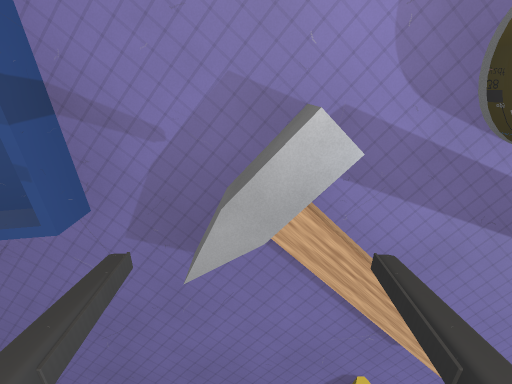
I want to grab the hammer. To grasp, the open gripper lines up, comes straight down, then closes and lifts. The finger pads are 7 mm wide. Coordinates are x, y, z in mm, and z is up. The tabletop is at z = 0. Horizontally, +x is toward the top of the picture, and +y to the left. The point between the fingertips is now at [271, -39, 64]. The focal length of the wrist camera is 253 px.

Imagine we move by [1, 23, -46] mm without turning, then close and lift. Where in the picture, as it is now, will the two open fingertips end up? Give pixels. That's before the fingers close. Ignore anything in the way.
[126, 200] and [288, 201]

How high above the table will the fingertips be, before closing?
18 mm

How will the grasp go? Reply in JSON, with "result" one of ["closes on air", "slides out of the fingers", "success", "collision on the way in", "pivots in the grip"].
{"result": "collision on the way in"}

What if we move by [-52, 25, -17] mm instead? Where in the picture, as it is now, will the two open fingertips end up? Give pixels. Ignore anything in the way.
[115, 327] and [286, 327]

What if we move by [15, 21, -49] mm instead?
[129, 173] and [293, 174]
